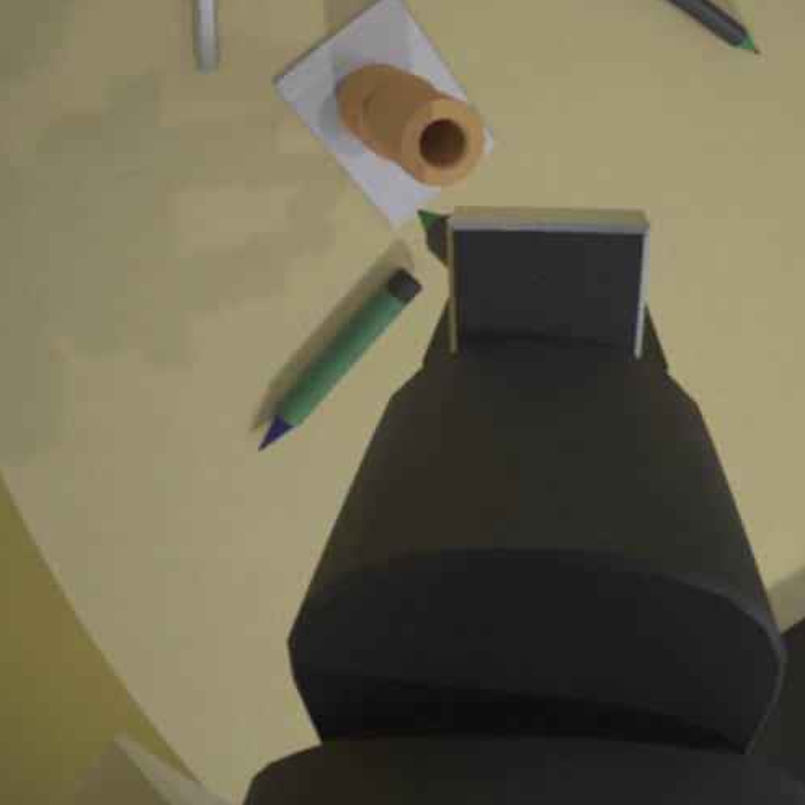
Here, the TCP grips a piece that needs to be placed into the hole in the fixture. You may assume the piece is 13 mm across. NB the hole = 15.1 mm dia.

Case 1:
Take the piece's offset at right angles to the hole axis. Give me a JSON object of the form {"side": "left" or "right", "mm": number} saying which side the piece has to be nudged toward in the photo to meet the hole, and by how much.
{"side": "right", "mm": 9.3}
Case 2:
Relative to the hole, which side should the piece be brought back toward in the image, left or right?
Right
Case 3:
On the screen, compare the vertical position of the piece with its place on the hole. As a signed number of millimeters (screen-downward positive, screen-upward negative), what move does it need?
-20.0 mm
